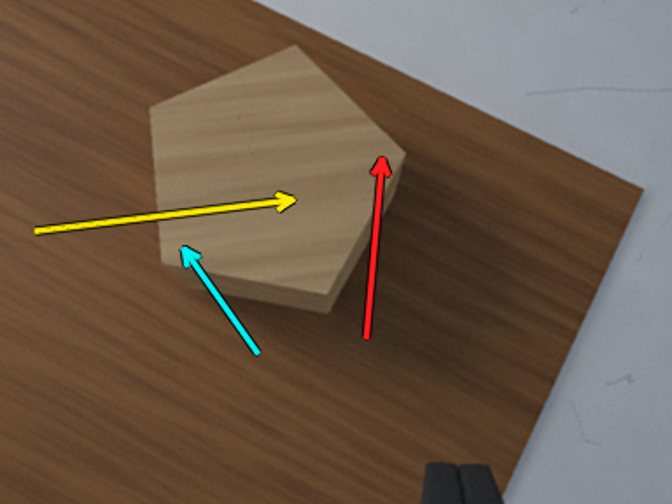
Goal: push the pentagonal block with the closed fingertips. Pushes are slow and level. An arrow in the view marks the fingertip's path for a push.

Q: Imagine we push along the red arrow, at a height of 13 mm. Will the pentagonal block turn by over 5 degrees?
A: Yes
